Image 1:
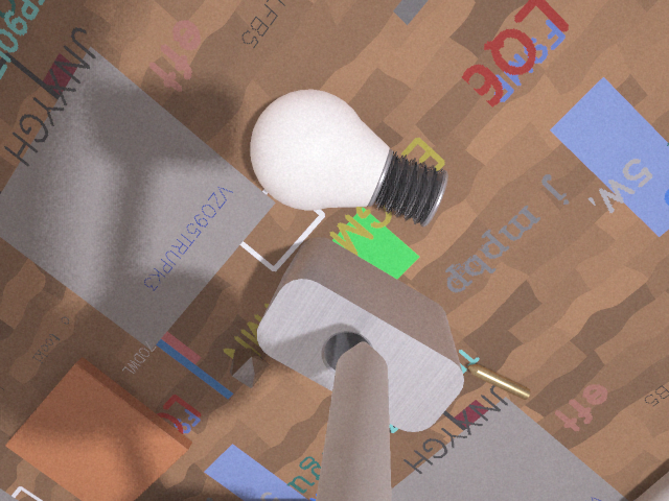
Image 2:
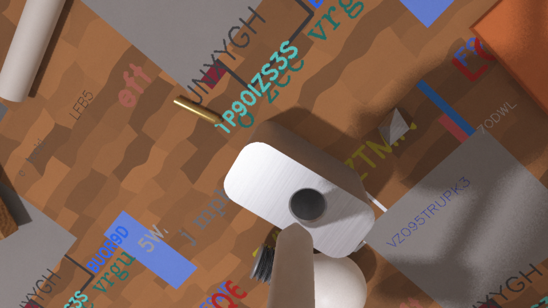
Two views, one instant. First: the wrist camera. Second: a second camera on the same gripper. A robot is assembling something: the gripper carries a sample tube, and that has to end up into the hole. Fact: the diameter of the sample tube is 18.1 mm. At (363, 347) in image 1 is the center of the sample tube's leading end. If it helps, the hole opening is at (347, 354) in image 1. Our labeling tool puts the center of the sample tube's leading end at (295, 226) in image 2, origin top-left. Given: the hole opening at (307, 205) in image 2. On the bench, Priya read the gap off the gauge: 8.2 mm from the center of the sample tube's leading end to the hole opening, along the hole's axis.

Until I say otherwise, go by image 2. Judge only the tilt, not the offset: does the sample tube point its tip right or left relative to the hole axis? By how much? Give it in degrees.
0°
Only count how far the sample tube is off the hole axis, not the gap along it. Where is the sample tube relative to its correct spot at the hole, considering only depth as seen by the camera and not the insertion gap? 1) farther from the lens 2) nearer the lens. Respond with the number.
1
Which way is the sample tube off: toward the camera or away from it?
Away from the camera, 8.5 mm.
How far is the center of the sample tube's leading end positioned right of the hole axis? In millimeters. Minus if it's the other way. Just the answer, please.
-6.2
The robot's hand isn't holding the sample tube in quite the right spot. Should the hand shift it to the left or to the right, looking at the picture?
It should shift it to the right.
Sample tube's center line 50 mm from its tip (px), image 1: (357, 434)
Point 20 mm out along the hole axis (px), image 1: (344, 383)
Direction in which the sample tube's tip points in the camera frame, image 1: [0.09, -0.33, 0.94]
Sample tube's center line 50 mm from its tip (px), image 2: (292, 286)
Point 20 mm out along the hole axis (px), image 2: (307, 223)
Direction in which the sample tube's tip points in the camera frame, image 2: [0.09, -0.30, 0.95]
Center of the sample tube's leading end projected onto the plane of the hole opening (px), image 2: (296, 219)
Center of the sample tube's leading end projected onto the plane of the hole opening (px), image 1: (363, 336)
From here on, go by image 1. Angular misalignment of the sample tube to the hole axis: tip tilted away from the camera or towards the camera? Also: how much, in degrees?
0°
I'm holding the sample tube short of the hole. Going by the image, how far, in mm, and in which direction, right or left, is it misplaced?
5.7 mm, right
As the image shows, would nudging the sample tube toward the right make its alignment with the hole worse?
Yes
